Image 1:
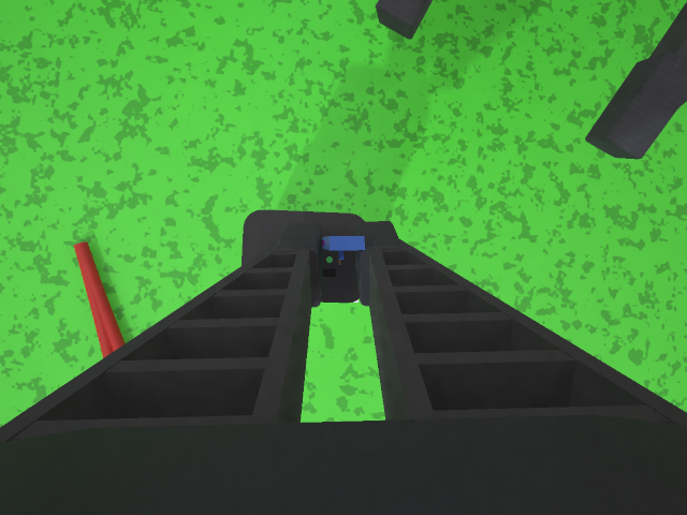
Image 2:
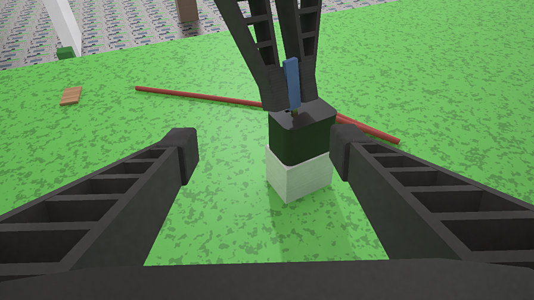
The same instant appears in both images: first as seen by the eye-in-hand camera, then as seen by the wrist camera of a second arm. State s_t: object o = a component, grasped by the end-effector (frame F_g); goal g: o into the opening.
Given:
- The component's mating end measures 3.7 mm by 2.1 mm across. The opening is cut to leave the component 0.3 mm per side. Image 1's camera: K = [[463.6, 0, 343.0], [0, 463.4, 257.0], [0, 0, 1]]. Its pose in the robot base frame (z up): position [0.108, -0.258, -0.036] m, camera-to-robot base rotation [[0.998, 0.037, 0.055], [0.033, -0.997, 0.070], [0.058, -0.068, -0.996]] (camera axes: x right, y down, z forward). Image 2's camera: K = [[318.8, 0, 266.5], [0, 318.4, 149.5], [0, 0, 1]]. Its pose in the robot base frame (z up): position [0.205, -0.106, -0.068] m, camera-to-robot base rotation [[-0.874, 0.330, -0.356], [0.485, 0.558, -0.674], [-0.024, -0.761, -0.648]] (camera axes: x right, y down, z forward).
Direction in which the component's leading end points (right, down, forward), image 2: [0.13, 0.79, 0.60]
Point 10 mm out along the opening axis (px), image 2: (288, 97)
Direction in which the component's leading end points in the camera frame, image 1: [-0.11, -0.03, 0.99]
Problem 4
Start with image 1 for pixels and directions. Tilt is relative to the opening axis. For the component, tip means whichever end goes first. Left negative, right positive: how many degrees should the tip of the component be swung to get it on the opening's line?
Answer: 3°
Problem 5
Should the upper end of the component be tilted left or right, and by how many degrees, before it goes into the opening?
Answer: Left, 3 degrees
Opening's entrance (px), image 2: (287, 110)
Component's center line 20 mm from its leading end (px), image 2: (292, 86)
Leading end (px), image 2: (294, 116)
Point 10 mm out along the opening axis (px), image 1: (329, 271)
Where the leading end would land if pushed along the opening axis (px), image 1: (333, 243)
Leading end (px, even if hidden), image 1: (333, 242)
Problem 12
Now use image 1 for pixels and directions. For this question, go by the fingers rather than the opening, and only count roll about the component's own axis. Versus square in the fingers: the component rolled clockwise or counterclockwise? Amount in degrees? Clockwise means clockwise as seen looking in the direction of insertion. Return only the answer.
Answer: 1° clockwise
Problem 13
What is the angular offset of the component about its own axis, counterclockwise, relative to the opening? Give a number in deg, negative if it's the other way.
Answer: 3
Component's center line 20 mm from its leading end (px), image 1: (340, 242)
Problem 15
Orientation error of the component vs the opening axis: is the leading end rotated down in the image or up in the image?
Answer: Up
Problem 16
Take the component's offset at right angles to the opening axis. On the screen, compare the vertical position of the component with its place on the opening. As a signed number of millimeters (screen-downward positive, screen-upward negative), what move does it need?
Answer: +9.4 mm
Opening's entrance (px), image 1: (329, 272)
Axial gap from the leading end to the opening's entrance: 1.8 mm
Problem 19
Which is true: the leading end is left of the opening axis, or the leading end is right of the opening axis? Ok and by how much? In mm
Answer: 1.3 mm right
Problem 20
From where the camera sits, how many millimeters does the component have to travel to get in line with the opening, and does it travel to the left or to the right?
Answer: 1.3 mm, to the left
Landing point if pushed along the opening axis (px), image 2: (294, 118)
